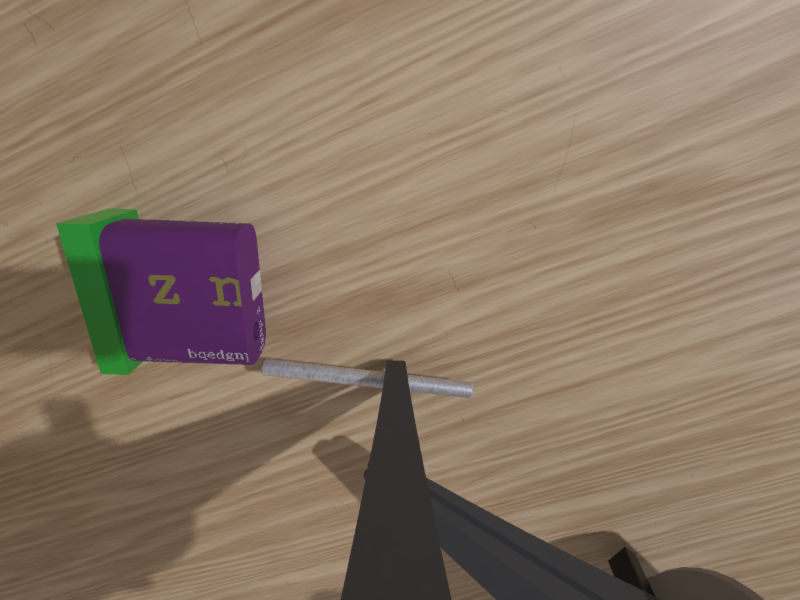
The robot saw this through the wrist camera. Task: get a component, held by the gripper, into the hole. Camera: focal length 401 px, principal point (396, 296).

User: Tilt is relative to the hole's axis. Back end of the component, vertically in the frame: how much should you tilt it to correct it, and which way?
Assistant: 4.6°, up
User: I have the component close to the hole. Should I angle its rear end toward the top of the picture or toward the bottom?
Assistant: Top
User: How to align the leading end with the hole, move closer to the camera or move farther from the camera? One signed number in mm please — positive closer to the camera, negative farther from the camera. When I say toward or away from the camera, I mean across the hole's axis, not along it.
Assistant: 7.5
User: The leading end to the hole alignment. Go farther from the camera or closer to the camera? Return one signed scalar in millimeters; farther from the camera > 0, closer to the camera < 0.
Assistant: -7.5
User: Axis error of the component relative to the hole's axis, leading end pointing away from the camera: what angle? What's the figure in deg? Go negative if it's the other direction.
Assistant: -2.5
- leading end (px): (262, 366)
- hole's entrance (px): (256, 331)
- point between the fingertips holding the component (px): (396, 373)
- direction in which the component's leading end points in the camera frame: [-0.99, -0.12, -0.04]
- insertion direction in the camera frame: [-1.00, -0.04, -0.01]
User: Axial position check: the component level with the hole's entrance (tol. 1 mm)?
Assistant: yes
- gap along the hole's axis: 0.3 mm
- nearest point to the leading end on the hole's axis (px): (257, 331)
